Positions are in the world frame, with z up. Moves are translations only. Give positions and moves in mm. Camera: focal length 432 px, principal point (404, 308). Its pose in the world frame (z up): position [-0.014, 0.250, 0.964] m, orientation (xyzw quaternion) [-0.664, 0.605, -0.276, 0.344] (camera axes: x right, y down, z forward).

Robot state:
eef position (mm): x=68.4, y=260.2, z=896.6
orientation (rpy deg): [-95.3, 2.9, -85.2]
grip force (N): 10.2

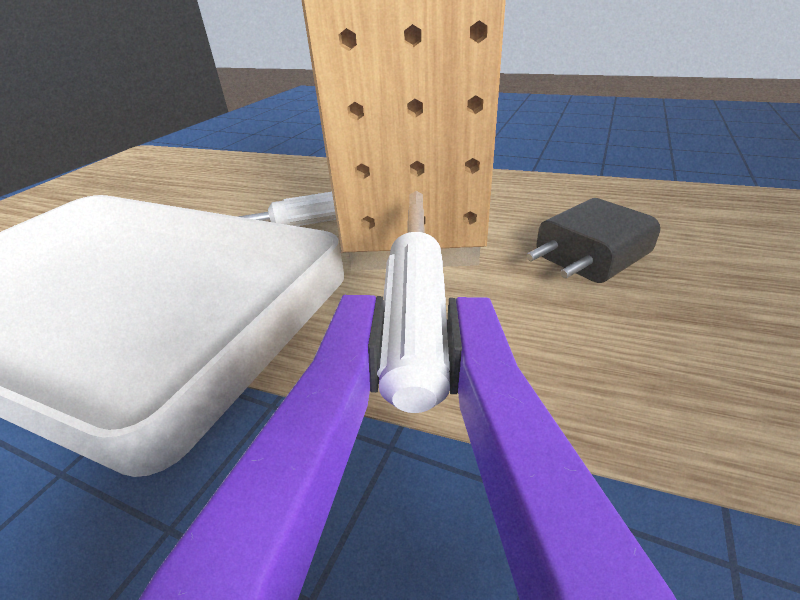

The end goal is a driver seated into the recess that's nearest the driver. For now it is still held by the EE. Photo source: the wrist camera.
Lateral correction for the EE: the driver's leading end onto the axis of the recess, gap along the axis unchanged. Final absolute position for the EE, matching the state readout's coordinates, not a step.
x=68.5, y=259.4, z=901.7
